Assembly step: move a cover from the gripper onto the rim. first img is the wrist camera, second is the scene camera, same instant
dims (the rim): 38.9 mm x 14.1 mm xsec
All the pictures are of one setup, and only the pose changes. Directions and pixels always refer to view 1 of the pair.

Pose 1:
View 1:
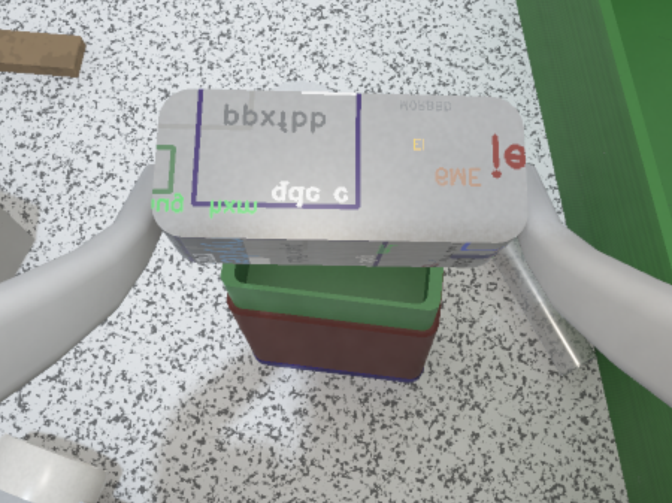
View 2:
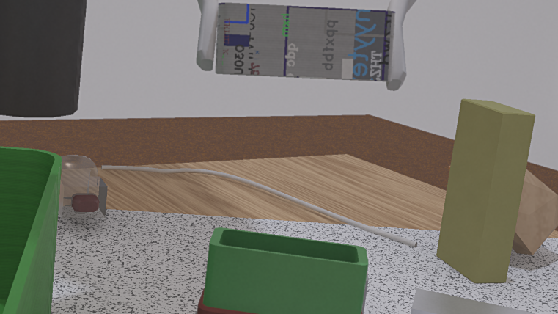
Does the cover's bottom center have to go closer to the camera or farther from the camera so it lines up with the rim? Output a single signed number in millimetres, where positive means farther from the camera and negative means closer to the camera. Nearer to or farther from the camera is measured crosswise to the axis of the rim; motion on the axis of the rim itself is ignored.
5
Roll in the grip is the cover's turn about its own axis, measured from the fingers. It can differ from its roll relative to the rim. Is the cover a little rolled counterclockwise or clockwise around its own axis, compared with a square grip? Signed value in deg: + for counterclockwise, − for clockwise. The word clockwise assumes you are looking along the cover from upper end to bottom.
-0.4
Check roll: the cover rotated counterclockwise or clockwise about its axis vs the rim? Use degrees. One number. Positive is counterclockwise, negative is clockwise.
6.9
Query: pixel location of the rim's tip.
(333, 259)
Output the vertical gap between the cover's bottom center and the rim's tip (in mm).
42

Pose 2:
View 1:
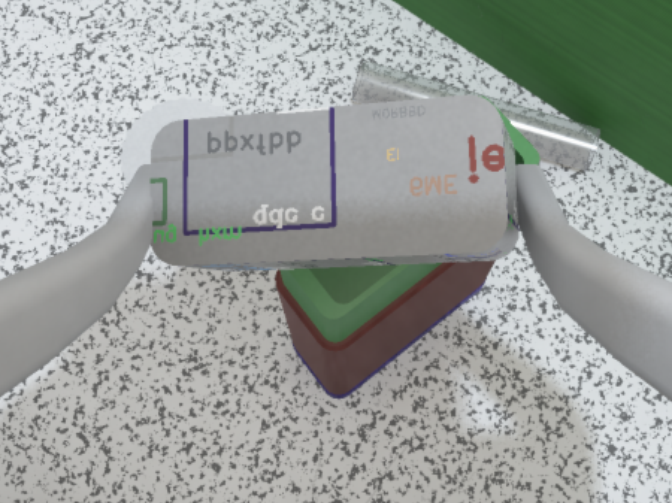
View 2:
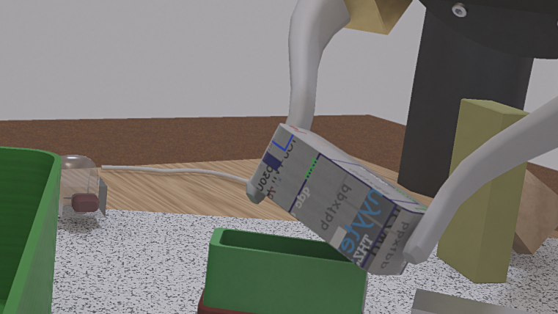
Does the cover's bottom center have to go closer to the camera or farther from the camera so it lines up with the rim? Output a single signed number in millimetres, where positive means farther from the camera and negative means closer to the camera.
3
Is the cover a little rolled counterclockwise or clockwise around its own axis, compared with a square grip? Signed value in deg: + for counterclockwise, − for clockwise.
1.6
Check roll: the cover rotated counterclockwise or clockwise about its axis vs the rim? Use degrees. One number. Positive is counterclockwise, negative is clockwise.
-38.0
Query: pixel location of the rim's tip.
(410, 201)
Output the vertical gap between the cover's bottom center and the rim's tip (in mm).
7

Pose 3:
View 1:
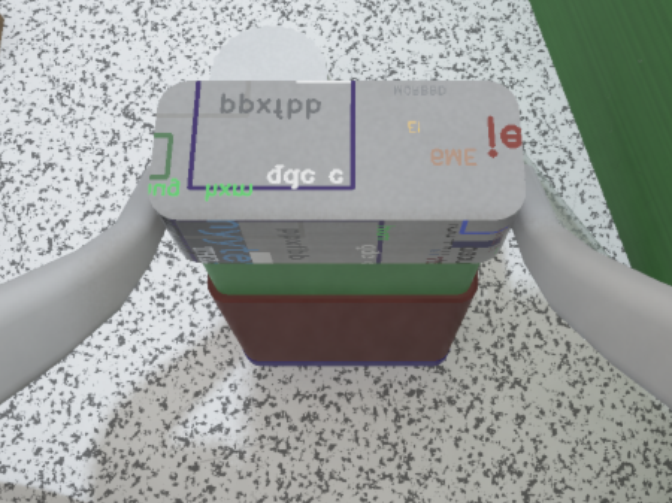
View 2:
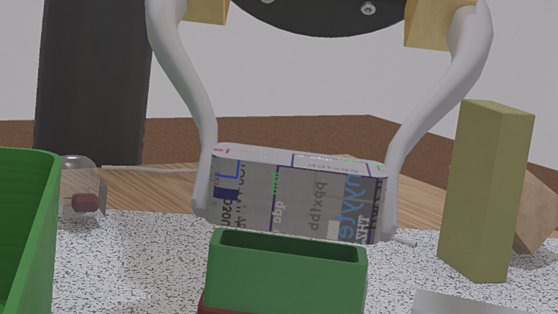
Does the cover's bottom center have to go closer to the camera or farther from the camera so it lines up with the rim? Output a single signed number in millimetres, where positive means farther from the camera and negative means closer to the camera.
0
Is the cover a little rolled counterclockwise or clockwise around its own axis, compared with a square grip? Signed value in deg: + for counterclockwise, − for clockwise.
0.0
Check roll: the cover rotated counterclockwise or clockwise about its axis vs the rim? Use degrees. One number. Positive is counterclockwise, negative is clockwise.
0.0
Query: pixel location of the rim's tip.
(341, 214)
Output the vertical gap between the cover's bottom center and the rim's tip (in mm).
6

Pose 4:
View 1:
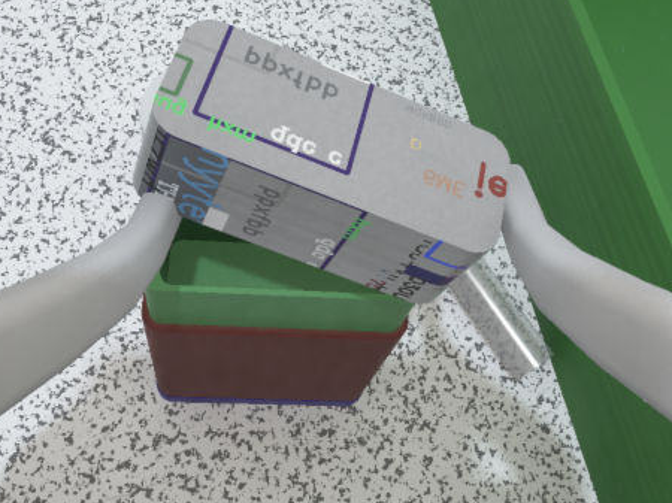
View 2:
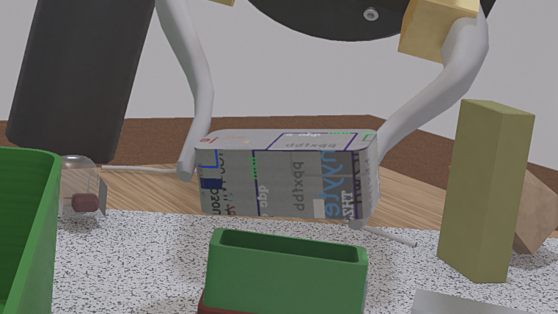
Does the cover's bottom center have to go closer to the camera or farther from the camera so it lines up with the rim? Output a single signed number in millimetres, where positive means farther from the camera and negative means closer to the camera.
-3
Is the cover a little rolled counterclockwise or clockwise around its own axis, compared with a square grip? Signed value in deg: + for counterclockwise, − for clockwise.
-13.2
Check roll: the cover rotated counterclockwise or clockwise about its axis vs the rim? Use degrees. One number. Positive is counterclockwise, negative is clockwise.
-14.6
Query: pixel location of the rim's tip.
(286, 247)
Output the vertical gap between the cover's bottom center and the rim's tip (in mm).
11

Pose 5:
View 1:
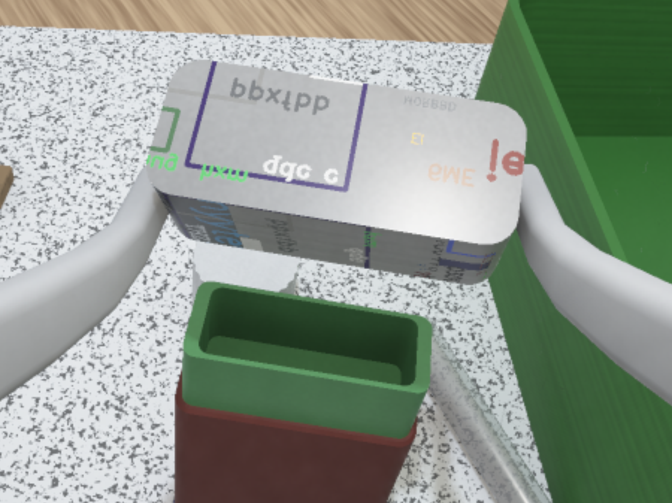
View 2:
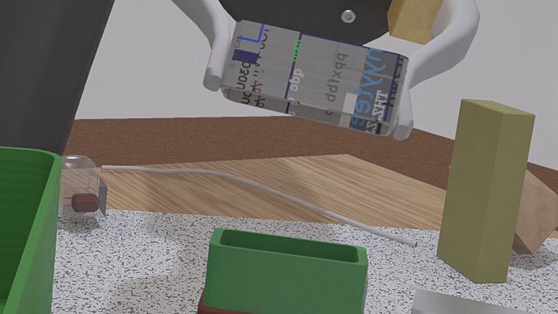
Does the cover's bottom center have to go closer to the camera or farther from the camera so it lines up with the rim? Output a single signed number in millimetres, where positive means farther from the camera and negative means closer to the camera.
0
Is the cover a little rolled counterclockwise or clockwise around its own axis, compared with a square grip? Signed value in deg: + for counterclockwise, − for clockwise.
-9.6
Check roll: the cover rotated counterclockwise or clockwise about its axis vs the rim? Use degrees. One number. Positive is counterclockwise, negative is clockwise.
-2.7
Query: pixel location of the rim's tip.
(311, 335)
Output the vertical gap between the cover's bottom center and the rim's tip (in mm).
34
